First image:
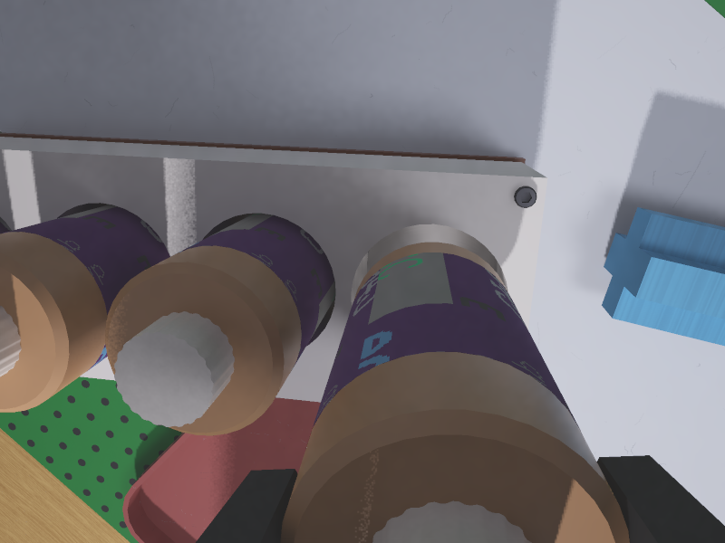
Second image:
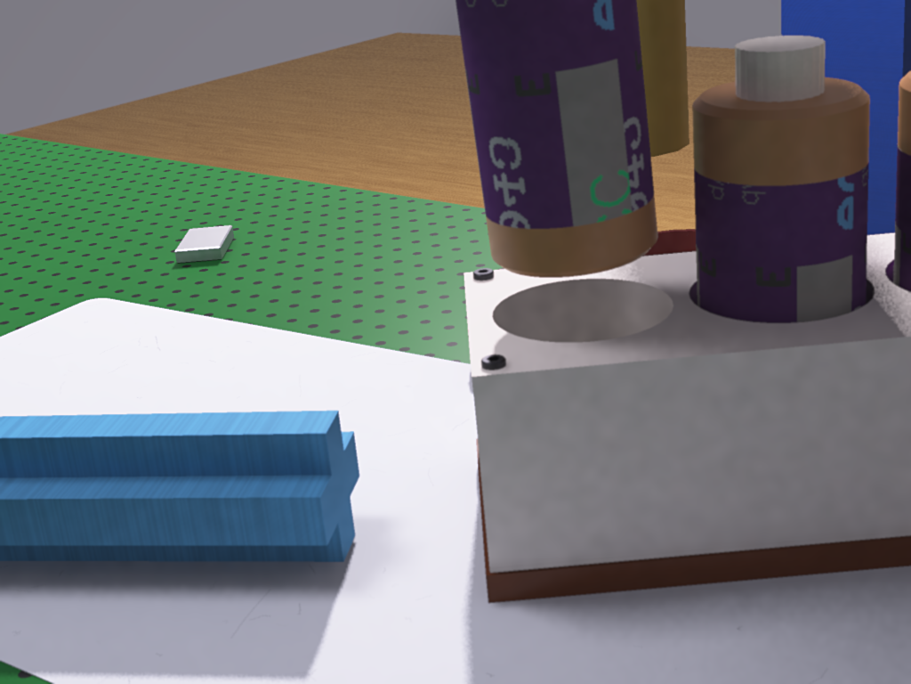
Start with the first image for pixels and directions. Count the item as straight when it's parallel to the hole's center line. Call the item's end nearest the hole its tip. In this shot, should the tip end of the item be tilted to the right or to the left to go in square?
It should be tilted to the right.
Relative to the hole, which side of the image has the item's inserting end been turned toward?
Left
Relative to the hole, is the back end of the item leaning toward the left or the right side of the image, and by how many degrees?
Toward the right side, 3 degrees
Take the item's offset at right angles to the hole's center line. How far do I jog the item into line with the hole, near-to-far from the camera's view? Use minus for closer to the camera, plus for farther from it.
+1.1 mm
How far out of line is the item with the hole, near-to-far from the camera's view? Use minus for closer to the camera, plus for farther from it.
-1.1 mm
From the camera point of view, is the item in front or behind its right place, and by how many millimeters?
In front, 1.1 mm
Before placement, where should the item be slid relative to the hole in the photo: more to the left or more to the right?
It should be slid more to the left.
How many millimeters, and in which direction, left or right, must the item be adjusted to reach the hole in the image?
1.0 mm, left
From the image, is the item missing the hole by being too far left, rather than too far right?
No
